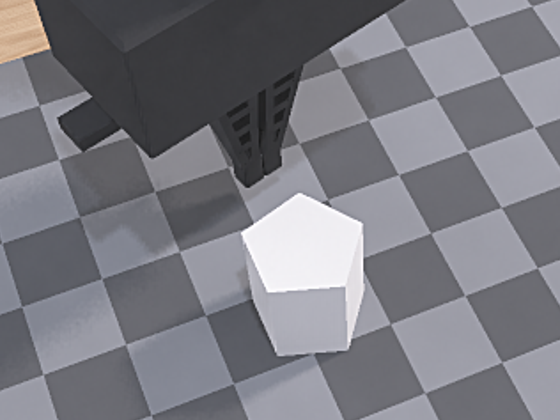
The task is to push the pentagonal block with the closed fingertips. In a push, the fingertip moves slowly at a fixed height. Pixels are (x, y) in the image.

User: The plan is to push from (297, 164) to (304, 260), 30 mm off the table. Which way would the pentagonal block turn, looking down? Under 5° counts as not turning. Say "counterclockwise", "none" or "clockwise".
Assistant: none
